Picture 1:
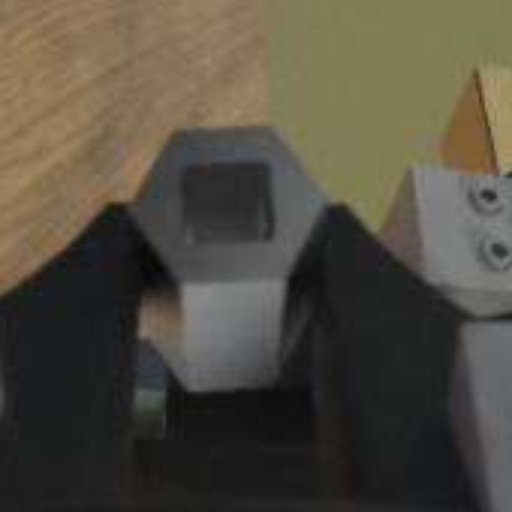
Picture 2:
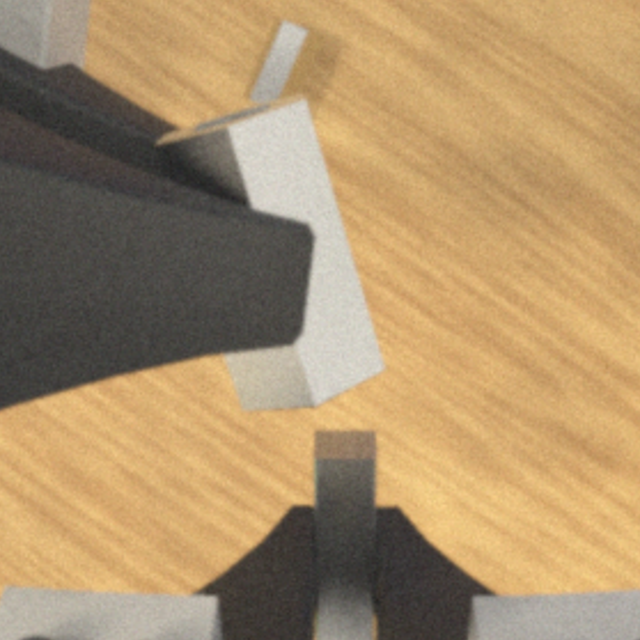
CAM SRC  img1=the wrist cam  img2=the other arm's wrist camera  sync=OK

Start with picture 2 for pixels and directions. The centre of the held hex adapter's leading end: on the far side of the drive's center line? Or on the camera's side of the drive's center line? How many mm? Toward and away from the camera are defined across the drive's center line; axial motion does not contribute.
8.0 mm to the camera's side
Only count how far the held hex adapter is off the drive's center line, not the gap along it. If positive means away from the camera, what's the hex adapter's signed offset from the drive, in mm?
-8.0 mm
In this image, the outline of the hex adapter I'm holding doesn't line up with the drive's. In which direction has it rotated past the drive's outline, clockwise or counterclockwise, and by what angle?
Counterclockwise, 4°.
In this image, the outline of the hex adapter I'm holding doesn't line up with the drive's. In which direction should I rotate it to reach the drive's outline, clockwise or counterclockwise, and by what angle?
Clockwise, 4°.
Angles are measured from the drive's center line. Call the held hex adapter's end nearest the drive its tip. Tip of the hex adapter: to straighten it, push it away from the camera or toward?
Away
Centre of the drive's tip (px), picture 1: x=134, y=363
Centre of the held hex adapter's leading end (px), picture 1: x=226, y=323
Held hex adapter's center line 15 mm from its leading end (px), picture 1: x=227, y=255
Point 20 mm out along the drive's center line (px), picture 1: x=139, y=228
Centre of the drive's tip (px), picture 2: x=345, y=444
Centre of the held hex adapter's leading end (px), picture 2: x=313, y=379
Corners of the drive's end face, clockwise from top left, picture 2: x=314, y=429, x=375, y=429, x=377, y=459, x=313, y=459
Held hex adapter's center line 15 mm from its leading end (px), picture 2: x=264, y=222
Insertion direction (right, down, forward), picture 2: [0.00, 0.95, 0.30]
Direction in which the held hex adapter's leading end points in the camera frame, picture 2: [0.28, 0.93, 0.23]
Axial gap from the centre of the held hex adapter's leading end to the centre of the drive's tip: 11.0 mm
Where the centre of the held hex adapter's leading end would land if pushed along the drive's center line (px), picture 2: x=314, y=484
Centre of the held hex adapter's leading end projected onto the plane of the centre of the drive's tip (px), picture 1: x=218, y=391
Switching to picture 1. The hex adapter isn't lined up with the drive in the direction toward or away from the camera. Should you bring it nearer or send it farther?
Farther
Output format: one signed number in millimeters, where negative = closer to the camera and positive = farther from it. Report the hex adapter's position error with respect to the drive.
-2.6
